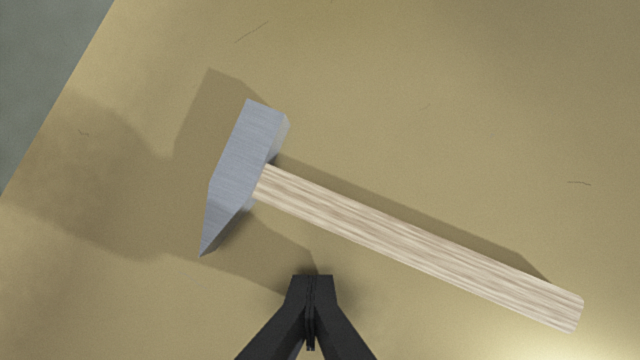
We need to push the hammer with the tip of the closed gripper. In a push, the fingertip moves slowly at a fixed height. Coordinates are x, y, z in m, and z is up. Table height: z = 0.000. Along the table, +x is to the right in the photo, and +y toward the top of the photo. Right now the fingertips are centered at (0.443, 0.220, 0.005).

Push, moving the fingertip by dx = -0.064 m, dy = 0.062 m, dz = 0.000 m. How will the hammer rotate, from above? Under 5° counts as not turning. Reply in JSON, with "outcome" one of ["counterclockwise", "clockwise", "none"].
{"outcome": "clockwise"}

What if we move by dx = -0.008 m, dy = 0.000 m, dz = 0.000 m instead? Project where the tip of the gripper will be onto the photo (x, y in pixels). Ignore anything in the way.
(297, 289)
